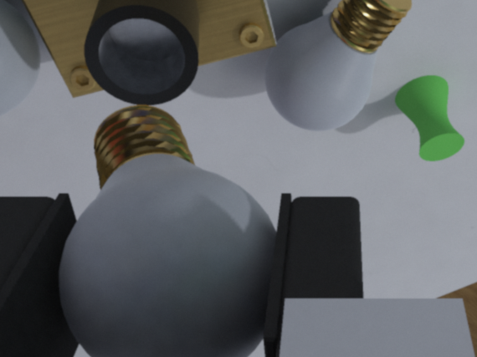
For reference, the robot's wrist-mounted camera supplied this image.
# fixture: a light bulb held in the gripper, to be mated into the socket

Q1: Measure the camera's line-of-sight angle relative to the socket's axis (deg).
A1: 27
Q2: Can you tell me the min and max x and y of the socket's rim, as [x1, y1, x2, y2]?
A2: [98, 18, 184, 94]
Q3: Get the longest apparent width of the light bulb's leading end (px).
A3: 83
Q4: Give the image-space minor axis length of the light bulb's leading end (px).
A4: 66
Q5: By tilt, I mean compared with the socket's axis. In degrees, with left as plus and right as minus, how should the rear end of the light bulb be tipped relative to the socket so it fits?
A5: +13°
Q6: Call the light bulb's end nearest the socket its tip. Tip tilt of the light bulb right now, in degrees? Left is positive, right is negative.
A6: +13°
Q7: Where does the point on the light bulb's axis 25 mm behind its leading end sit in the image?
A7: x=162, y=223
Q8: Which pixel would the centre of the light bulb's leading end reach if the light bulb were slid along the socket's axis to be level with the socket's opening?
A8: x=148, y=75
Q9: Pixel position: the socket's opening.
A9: x=142, y=57
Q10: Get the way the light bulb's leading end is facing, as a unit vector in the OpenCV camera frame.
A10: [-0.38, -0.59, 0.71]
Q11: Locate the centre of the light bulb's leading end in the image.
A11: x=138, y=140
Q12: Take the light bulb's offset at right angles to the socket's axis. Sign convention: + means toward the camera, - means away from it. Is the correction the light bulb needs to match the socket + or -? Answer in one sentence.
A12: The correction is +.
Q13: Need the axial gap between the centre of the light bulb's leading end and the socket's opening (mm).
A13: 26.7
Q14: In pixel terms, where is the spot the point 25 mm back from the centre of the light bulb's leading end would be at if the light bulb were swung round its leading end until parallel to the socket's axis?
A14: x=126, y=224
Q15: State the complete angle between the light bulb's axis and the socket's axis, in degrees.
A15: 13
